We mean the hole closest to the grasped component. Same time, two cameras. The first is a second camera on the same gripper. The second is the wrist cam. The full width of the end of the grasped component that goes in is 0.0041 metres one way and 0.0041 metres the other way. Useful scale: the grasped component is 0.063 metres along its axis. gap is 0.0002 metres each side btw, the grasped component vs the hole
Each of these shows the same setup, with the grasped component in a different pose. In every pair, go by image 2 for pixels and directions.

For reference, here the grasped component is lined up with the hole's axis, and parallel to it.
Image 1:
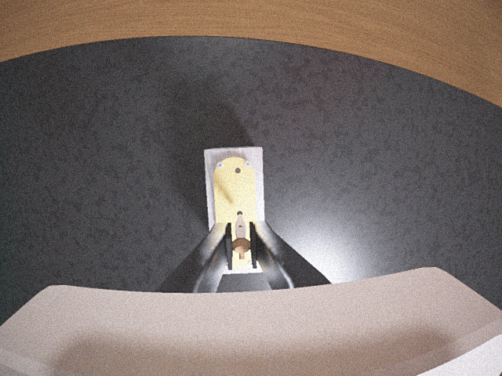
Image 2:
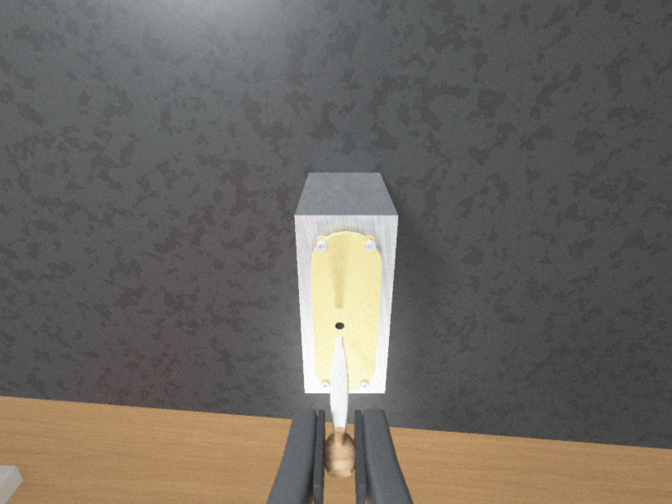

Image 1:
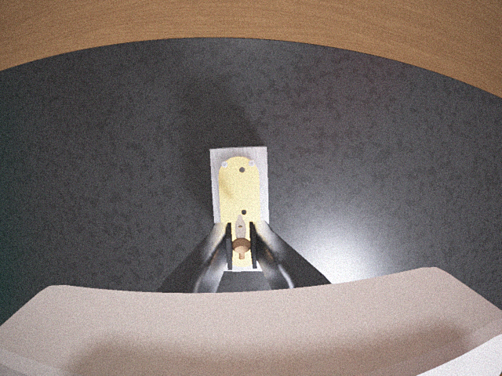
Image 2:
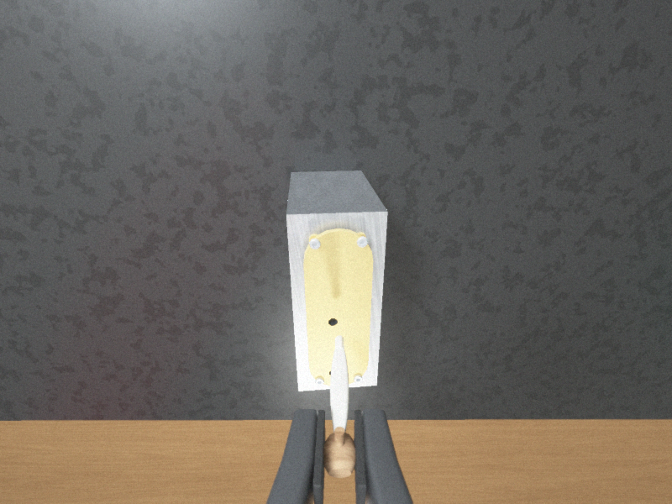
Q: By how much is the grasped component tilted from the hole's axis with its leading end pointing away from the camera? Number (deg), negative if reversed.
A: 1
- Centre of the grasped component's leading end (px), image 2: (339, 339)
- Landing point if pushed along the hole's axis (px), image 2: (337, 321)

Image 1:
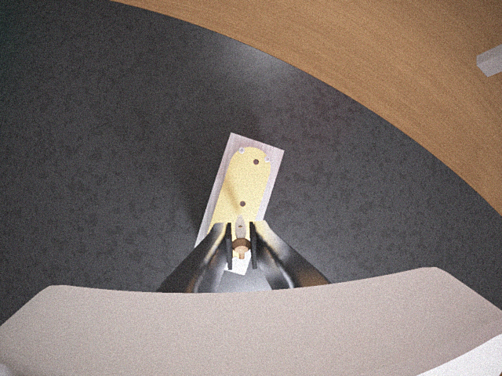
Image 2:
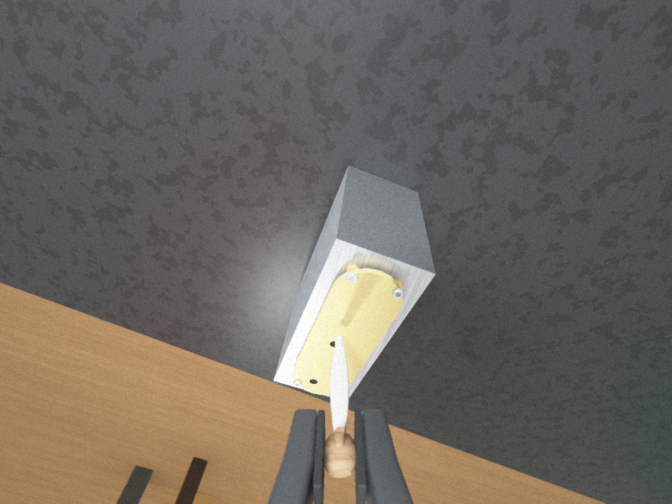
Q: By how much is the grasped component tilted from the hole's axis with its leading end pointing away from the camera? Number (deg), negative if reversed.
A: 10
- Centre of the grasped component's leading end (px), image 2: (339, 339)
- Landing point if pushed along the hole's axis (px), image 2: (340, 331)

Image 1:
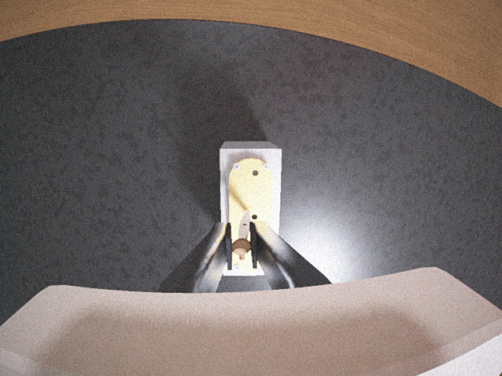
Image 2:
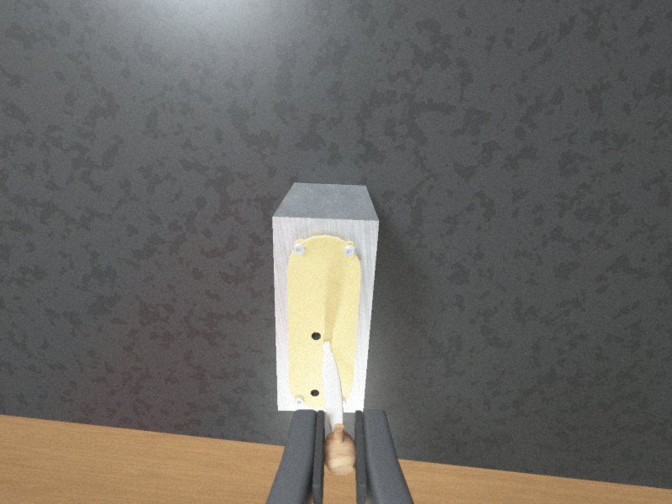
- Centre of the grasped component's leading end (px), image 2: (327, 345)
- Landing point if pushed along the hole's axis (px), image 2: (327, 343)

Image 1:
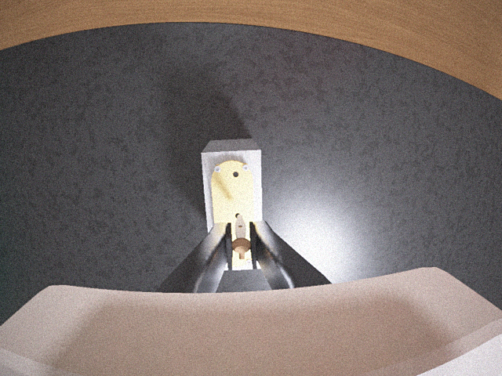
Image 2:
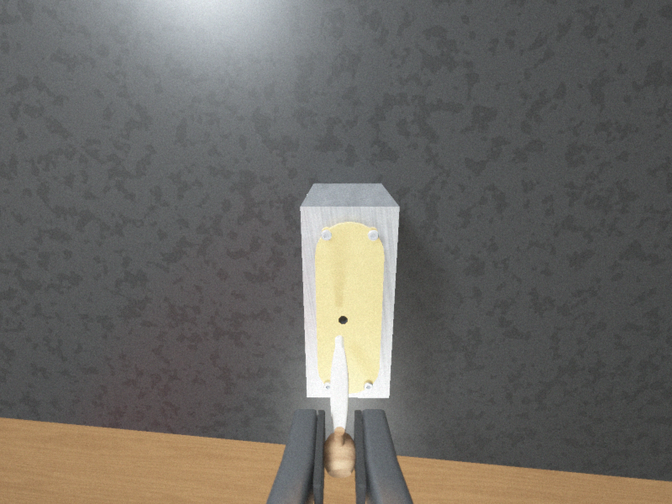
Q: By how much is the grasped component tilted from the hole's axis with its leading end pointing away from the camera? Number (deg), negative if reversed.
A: -7
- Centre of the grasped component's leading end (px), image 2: (339, 339)
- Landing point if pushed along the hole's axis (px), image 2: (339, 326)
